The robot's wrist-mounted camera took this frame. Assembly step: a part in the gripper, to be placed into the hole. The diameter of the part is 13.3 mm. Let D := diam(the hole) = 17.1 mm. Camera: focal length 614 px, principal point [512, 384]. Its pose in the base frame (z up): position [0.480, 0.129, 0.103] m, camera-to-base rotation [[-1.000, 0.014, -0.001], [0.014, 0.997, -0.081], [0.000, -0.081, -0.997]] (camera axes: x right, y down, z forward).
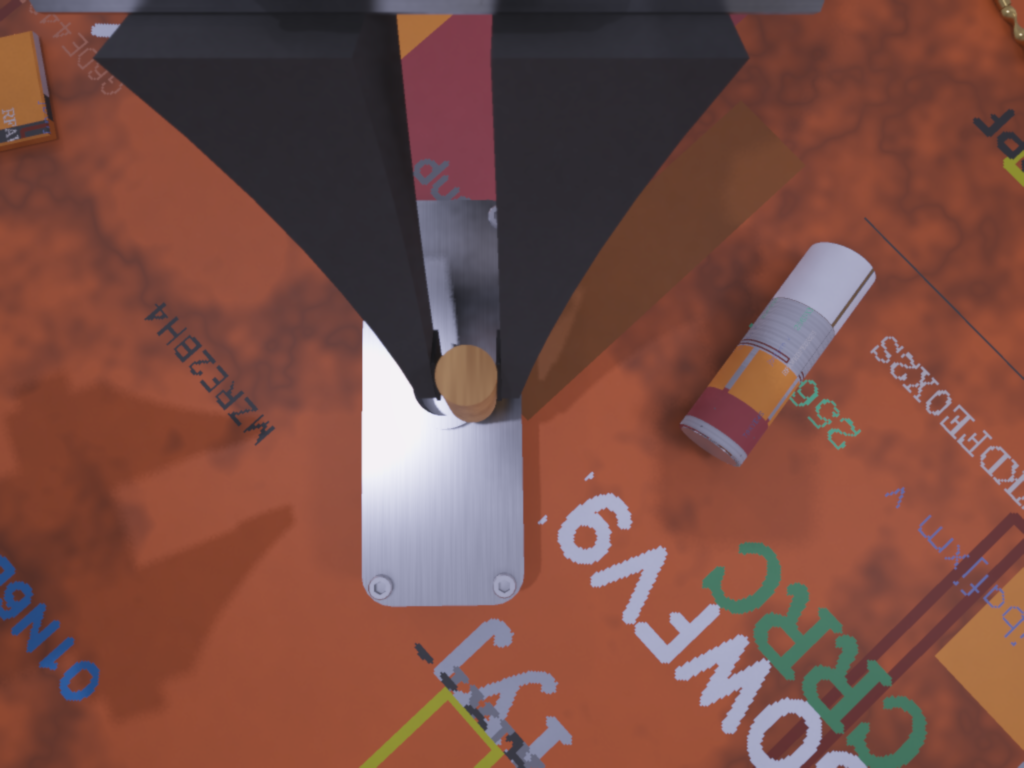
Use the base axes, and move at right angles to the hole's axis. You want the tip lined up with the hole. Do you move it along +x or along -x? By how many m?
+x, 0.0083 m
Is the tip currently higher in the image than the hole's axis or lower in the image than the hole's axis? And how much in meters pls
lower, 0.0039 m
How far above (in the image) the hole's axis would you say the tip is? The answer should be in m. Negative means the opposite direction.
-0.0039
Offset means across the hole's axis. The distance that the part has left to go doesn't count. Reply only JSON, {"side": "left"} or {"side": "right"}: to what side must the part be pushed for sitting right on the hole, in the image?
{"side": "left"}
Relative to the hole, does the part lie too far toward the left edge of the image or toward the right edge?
It lies too far toward the right edge.
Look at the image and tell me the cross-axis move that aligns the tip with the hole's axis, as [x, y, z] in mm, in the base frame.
[8.3, -4.0, 0.0]
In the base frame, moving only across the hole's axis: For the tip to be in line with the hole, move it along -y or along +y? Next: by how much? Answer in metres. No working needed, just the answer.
-y, 0.0040 m
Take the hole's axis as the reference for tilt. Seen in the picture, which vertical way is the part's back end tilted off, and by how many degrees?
Up, 4.7°
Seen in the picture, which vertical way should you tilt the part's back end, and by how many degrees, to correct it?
Down, 4.7°
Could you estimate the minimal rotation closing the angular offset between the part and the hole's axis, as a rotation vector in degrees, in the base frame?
[-5, 2, 0]
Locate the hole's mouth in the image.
[442, 385]
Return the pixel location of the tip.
[471, 398]
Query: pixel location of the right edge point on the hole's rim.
[473, 385]
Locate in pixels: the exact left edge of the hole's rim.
[412, 385]
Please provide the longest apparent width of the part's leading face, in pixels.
49 px
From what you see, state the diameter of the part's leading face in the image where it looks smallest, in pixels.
48 px
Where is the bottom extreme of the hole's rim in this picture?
[442, 416]
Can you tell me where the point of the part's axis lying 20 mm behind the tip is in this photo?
[468, 386]
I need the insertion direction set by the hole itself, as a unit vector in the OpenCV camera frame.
[0.00, 0.08, 1.00]
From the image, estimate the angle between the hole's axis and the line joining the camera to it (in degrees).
7.9 degrees
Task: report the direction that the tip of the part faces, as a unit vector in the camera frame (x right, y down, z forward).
[-0.03, 0.16, 0.99]
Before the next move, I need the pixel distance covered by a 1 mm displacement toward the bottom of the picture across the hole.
3.6
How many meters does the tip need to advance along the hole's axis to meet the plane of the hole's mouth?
Unclear when looking along the axis: roughly 0.0000 to 0.0160 m. A look from the side would settle it.
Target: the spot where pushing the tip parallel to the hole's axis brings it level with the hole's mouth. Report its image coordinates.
[472, 399]
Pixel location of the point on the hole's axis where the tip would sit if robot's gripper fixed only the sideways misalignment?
[441, 384]
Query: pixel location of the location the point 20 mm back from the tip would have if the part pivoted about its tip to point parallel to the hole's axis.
[466, 393]
